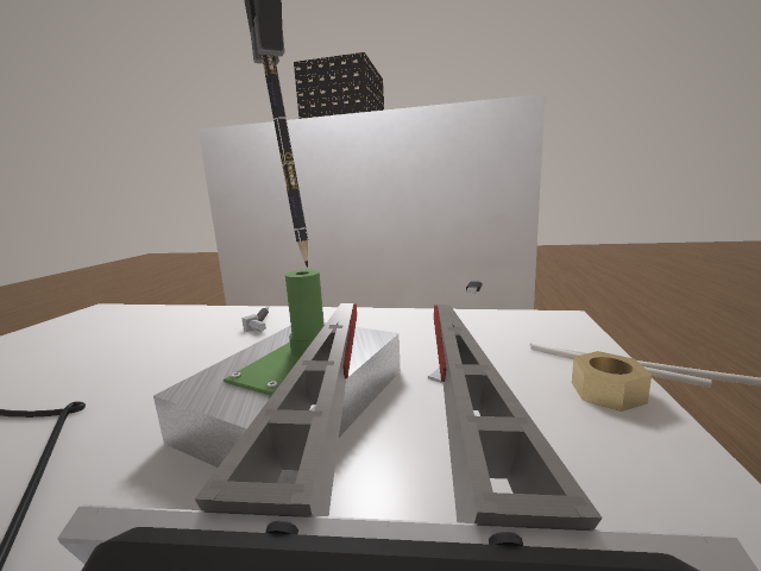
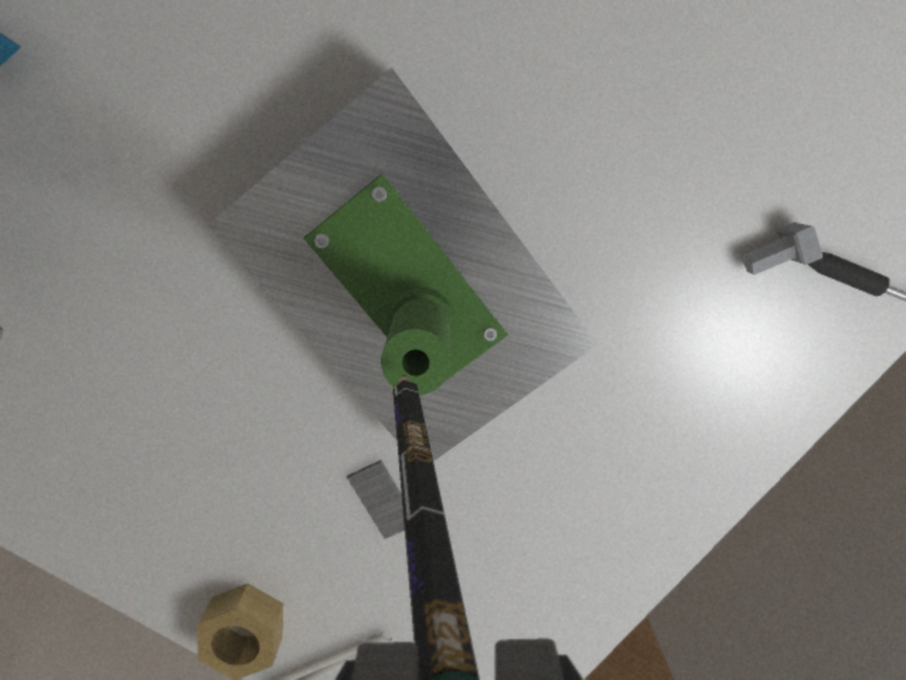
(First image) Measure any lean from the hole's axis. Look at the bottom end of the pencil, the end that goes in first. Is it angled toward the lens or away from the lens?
toward
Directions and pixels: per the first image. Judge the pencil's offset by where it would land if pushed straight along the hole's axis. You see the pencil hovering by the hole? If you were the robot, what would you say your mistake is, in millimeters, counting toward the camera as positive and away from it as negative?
+3.0 mm
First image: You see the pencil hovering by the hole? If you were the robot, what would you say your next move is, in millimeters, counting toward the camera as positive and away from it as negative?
-3.0 mm
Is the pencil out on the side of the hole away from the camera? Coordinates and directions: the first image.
No
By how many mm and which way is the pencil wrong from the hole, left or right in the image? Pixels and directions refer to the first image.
3.7 mm right
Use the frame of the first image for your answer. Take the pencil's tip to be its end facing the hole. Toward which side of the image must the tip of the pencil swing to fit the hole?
Left
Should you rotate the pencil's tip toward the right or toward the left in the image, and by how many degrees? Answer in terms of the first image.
Toward the left, 4.6°
